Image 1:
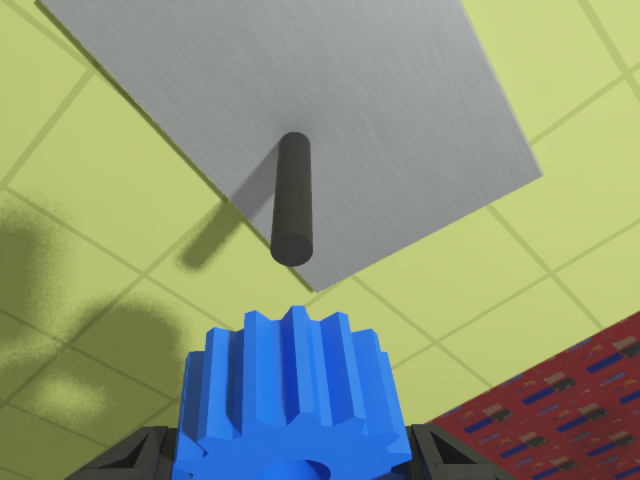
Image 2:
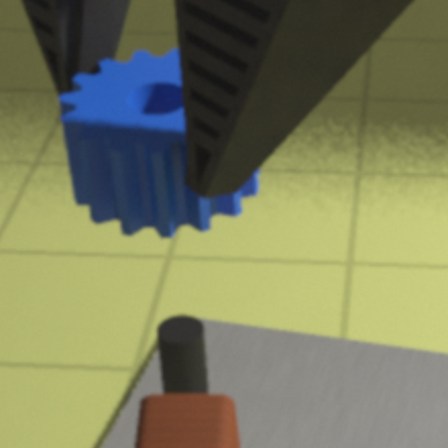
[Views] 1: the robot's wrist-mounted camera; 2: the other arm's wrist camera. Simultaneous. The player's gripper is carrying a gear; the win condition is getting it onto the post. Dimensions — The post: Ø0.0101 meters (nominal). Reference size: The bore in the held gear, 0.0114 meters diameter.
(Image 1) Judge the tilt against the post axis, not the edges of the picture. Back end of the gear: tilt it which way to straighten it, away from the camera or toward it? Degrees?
Toward the camera, 3°
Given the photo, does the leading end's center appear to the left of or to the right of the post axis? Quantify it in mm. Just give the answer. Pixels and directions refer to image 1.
0 mm
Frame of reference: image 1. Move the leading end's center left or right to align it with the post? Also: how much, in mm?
0 mm
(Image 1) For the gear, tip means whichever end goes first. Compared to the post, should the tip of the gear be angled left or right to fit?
Right.
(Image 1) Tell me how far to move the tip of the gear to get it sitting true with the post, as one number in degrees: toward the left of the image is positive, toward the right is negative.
-4°
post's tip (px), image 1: (291, 250)
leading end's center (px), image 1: (287, 374)
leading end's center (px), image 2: (166, 181)
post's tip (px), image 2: (180, 328)
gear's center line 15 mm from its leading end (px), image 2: (159, 114)
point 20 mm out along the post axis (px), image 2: (173, 248)
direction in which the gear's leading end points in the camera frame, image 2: [0.00, 0.74, 0.67]
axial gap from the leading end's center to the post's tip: 36 mm
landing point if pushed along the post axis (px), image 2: (180, 328)
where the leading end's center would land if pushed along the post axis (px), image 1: (291, 250)
